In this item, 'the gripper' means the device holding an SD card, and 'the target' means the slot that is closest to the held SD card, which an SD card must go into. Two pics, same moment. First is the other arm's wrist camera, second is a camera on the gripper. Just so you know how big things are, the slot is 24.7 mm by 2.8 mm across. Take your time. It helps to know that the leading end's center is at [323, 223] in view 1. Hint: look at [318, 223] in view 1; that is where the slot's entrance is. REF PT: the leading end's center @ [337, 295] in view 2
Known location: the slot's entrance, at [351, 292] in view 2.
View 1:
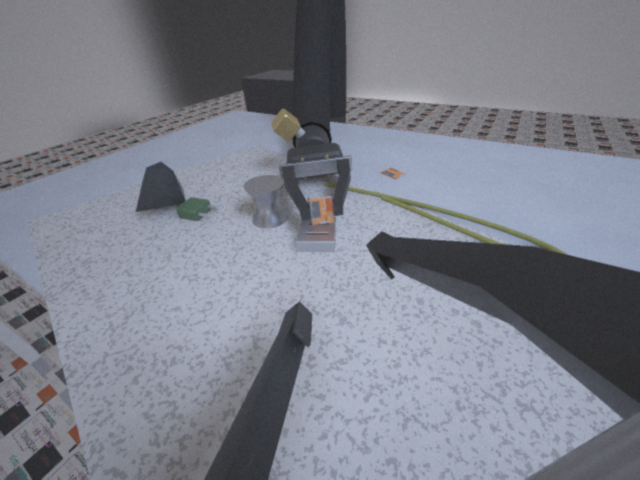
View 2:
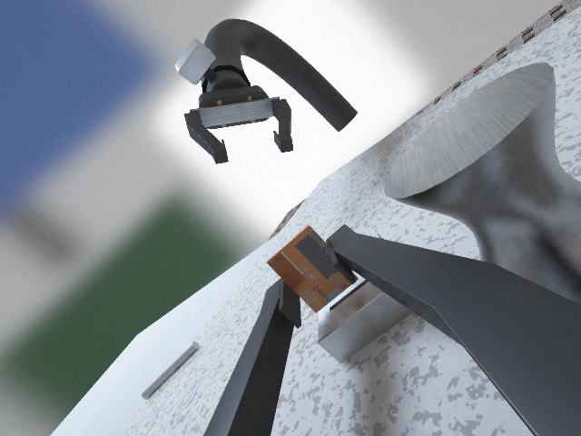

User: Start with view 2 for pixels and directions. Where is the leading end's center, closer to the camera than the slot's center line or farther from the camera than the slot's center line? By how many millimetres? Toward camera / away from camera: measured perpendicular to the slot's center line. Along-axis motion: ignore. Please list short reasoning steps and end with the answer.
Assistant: View 2: leading end at [337, 295], slot at [351, 292]
View 1: leading end at [323, 223], slot at [318, 223]
Let g be the gap along the axis, d the offset away from view 2's camera, and s the offset downward in view 2
s ≈ 5.0 mm
In view 2 it looks 3.5 mm out along the axis: 0.91 g + 0.42 d - 0.01 s = 3.5
In view 1 it looks 0.4 mm out along the axis: 0.83 g - 0.55 d + 0.14 s = 0.4
Solving: g = 2.2 mm, d = 3.8 mm
=> 3.8 mm farther
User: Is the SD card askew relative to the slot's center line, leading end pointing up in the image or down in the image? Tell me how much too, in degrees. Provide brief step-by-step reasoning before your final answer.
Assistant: Leading end at [337, 295]
30 mm back along its center line: [290, 246]
If it were straight, that would be at [287, 249]
The difference has a component of 3.7 px up in the image
At about 2.4 px/mm, that's 3.7 / 2.4 = 1.5 mm
Its rear end leans asin(1.5 / 30) = 3° that way, so its leading end points down in the image
=> 3° down
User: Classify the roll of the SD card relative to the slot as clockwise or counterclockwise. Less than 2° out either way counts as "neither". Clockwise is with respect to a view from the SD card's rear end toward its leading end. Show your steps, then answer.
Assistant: Across its leading end, its midline runs from [316, 312] to [358, 278]
Matched to the slot, that would run from [316, 310] to [358, 279]
So it's rolled about 8° counterclockwise
=> Counterclockwise
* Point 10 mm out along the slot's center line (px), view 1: [317, 216]
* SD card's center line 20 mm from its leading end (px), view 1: [321, 207]
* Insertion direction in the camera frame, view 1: [0.05, 0.79, 0.61]
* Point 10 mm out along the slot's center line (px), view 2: [334, 277]
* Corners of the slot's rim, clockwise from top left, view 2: [329, 307], [373, 273], [373, 277], [329, 311]
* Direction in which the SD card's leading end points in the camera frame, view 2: [0.67, 0.72, 0.18]
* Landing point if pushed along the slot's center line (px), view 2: [340, 298]
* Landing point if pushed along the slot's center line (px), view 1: [323, 224]
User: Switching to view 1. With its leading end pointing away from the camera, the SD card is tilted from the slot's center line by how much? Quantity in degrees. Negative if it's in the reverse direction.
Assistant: 0
